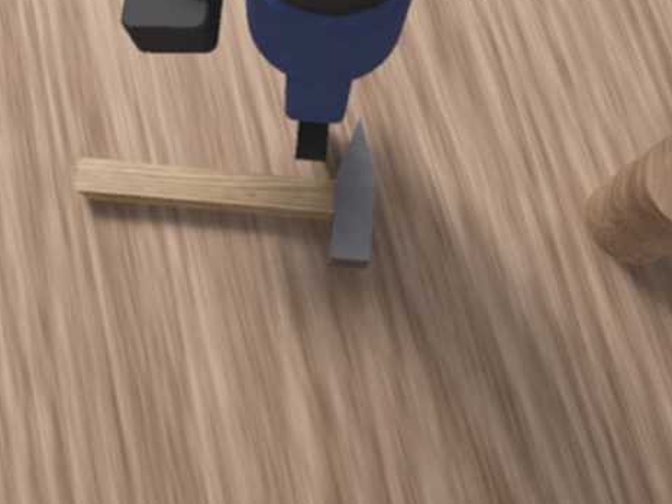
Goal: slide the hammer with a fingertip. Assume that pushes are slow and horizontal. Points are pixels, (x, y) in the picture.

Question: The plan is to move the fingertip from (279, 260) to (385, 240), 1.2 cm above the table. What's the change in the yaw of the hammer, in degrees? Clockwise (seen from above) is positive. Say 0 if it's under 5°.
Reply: -45
